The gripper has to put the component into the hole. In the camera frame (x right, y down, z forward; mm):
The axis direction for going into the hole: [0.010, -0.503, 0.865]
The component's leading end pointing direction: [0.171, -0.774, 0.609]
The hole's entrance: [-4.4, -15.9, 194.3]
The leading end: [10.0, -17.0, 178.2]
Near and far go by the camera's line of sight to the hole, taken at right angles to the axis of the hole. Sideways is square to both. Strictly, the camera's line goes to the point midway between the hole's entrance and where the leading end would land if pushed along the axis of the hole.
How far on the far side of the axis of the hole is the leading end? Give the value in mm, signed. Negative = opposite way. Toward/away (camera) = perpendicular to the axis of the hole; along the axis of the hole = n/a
-9

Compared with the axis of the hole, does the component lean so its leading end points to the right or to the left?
Right

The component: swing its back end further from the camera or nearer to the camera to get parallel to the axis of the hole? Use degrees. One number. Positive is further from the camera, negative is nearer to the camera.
-21

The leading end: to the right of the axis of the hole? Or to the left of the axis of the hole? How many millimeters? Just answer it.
15 mm right
